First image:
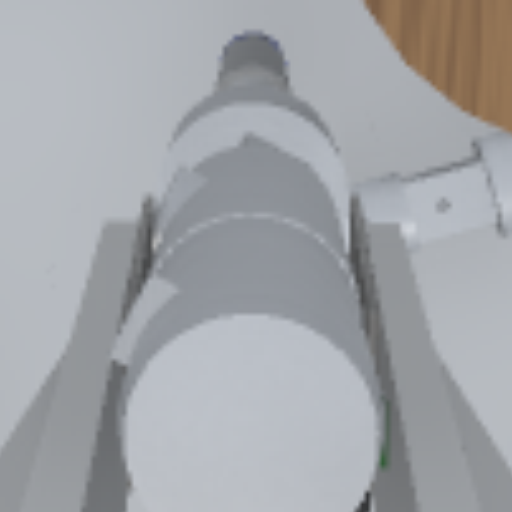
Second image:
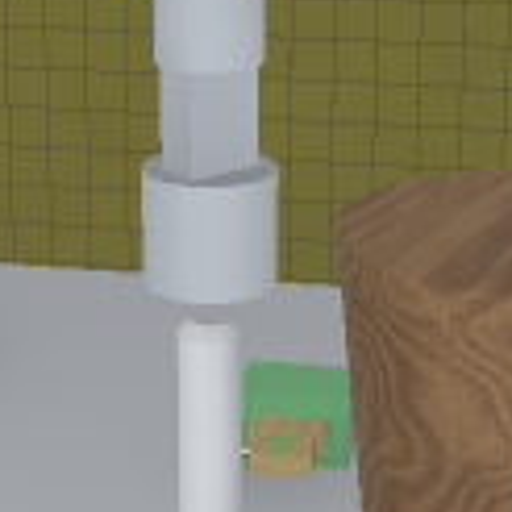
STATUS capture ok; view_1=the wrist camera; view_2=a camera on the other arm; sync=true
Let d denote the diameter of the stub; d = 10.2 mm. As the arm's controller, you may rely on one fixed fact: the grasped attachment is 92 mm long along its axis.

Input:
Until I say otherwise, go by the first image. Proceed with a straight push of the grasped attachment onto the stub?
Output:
Yes. It's lined up and straight, so slide it straight on.
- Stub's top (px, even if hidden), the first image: (252, 161)
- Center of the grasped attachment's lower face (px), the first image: (252, 170)
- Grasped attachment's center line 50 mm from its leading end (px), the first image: (251, 266)
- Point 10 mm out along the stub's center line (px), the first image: (252, 175)
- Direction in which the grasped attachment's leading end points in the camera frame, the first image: [0.03, -0.09, 1.00]
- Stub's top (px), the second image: (210, 318)
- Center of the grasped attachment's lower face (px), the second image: (210, 281)
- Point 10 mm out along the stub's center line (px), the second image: (209, 258)
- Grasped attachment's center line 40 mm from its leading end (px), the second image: (209, 30)
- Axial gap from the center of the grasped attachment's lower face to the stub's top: 6.2 mm
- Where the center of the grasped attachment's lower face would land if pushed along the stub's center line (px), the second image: (210, 318)
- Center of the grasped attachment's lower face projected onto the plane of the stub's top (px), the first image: (252, 161)
